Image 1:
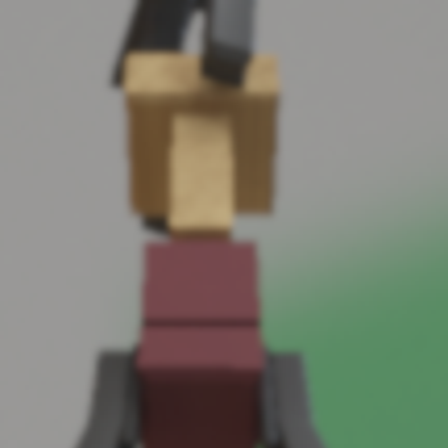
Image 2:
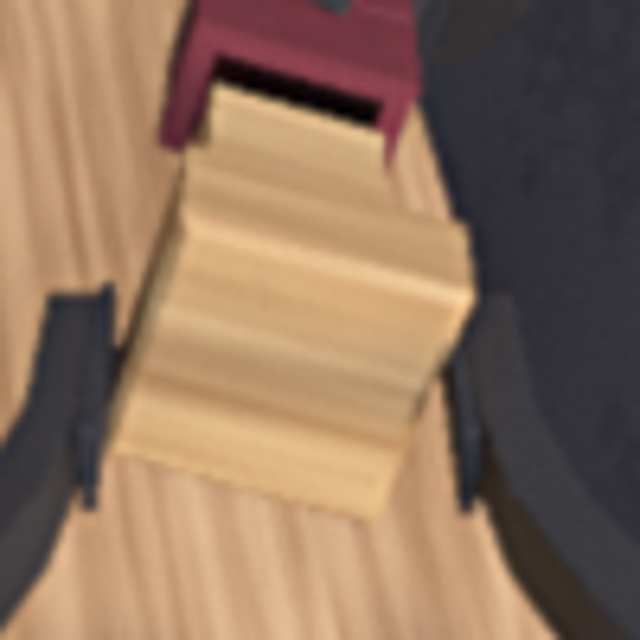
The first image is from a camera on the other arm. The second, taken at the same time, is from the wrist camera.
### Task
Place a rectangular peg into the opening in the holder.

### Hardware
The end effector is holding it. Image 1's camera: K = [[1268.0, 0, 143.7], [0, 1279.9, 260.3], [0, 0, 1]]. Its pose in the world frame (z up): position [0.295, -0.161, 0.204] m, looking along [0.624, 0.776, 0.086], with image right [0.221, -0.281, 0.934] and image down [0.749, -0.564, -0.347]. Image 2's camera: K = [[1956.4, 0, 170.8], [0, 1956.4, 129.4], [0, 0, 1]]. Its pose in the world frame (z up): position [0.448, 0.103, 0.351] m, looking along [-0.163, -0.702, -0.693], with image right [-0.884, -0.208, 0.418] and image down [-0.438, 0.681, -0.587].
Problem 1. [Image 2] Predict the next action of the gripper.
It's lined up and straight, so push it straight in.
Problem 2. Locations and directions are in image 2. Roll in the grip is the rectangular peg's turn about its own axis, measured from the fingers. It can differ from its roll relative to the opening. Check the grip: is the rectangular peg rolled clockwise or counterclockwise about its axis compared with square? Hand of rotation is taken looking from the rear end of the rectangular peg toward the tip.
Clockwise
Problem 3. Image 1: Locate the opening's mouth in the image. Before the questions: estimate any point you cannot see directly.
(200, 305)
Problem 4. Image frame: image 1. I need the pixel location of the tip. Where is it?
(201, 274)
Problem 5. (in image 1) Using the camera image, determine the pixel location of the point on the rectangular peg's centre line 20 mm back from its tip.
(201, 186)
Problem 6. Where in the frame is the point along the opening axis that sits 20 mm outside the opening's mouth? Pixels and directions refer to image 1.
(200, 212)
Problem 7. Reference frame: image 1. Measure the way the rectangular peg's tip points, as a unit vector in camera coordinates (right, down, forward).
[-0.03, 0.65, -0.76]
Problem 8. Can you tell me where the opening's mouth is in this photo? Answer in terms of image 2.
(286, 116)
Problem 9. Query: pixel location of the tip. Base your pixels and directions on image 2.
(285, 145)
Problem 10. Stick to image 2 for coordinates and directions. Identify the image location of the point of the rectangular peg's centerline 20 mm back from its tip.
(282, 253)
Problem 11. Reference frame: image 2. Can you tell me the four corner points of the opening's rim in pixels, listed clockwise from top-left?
(215, 51), (385, 101), (355, 180), (188, 131)
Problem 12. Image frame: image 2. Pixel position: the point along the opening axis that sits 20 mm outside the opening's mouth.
(284, 218)
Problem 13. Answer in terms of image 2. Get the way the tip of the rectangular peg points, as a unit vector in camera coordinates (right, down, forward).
[0.06, -0.46, 0.89]
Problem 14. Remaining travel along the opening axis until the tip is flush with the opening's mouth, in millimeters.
6.4 mm
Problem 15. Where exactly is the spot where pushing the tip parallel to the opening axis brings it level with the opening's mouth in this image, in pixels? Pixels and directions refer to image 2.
(285, 115)
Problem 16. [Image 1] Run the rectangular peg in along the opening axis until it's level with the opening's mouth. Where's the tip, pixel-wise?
(201, 306)
